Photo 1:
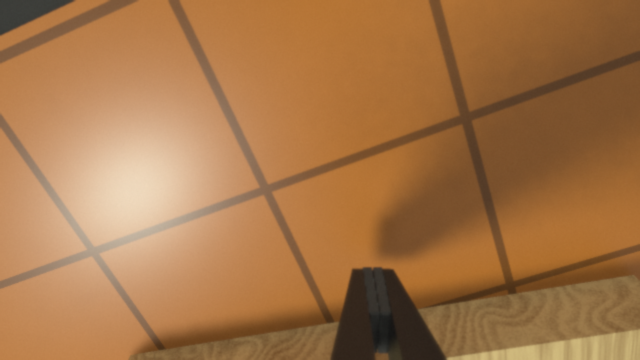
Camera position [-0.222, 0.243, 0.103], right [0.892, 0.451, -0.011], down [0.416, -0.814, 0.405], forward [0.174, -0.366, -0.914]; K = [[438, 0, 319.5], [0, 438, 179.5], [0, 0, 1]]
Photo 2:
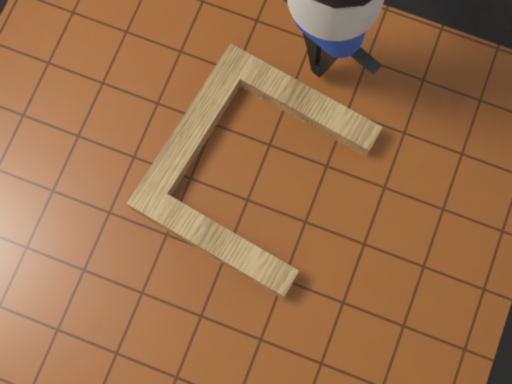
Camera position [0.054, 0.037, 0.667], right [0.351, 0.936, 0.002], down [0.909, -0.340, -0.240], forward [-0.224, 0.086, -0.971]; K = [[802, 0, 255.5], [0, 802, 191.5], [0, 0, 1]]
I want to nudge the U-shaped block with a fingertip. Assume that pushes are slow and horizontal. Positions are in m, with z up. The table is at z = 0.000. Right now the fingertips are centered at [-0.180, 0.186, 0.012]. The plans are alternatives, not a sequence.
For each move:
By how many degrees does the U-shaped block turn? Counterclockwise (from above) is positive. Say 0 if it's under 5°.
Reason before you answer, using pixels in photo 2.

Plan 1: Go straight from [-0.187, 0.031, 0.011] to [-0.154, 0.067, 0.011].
Center of mass: [238, 157]
Path: [149, 122] to [201, 143]
The line of the push goes through the center of mass.
That leaves almost no lever to turn it.
Answer: 0

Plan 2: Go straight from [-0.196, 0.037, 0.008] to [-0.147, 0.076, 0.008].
Center of mass: [238, 157]
Path: [153, 112] to [214, 147]
Looking along the push, its line passes 0.002 m right of the center of mass.
That leaves almost no lever to turn it.
Answer: 0

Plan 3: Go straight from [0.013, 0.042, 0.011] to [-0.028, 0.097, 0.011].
Center of mass: [238, 157]
Path: [241, 338] to [287, 267]
Looking along the push, its line passes 0.086 m right of the center of mass.
Pushing on the right turns it counterclockwise.
Answer: 9

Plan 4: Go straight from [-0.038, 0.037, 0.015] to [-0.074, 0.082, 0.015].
Center of mass: [238, 157]
Path: [214, 281] to [250, 222]
Looking along the push, its line passes 0.038 m right of the center of mass.
Pushing on the right turns it counterclockwise.
Answer: 9

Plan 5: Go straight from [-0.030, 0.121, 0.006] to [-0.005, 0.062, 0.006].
Center of mass: [238, 157]
Path: [313, 256] to [257, 310]
Looking along the push, its line passes 0.105 m left of the center of mass.
Pushing on the left turns it clockwise.
Answer: -18
